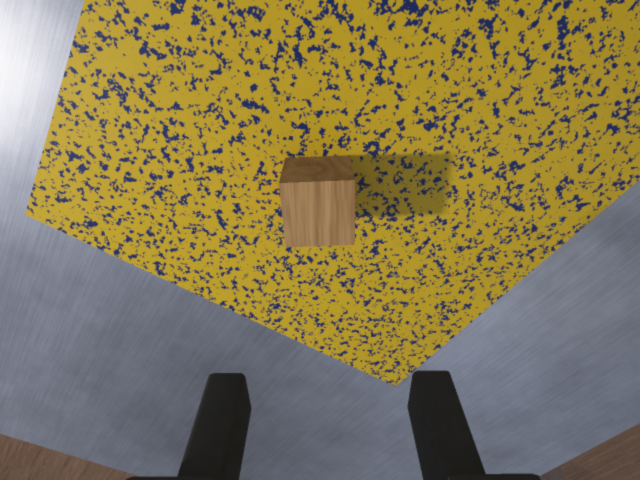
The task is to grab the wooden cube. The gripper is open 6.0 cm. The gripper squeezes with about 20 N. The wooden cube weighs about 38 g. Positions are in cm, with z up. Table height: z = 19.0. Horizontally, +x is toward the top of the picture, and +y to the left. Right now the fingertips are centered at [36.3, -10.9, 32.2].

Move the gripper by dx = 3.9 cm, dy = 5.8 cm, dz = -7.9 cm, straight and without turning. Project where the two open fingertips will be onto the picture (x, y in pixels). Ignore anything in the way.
[152, 204] and [271, 202]

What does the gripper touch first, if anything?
Nothing
